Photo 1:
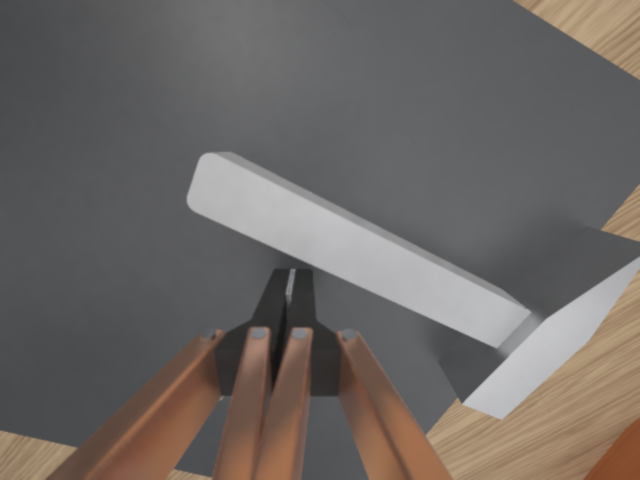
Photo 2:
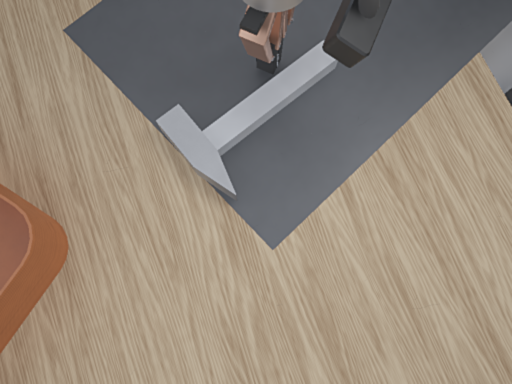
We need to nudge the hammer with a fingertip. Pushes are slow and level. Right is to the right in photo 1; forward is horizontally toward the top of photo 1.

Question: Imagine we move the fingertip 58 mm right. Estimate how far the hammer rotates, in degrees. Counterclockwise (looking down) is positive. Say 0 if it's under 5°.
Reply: -16

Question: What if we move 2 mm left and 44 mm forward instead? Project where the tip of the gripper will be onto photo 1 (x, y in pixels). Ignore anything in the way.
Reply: (285, 198)
